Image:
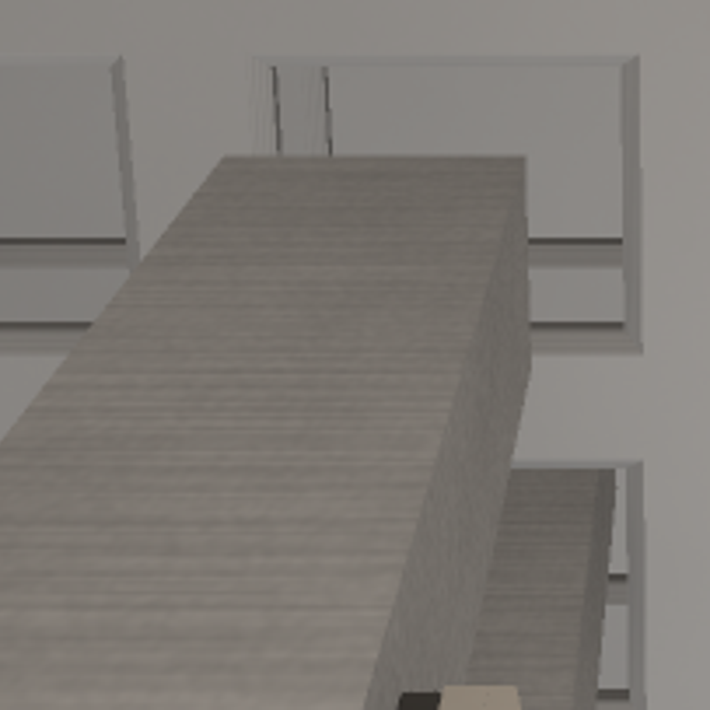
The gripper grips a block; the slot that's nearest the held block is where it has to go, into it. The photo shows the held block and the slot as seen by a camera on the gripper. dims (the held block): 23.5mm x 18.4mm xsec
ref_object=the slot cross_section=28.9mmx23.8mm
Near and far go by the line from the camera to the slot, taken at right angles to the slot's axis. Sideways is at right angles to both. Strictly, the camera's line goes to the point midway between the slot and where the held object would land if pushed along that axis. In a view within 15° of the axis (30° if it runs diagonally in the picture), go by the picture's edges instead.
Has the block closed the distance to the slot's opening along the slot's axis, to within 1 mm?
no
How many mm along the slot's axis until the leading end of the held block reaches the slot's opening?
6.7 mm
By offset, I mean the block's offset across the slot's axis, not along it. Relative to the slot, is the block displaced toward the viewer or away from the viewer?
Away from the viewer
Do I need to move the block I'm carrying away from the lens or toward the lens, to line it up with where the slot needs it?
I need to move it toward the lens.
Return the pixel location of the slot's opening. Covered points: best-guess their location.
(448, 207)
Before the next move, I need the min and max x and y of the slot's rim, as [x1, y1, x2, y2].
[267, 72, 623, 337]
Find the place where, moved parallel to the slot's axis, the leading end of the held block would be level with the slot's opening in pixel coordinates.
(397, 225)
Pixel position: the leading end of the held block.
(381, 262)
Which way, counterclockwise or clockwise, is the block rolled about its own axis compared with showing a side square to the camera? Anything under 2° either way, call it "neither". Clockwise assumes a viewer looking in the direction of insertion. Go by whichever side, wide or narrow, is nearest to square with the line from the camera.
counterclockwise
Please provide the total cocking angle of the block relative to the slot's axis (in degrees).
0
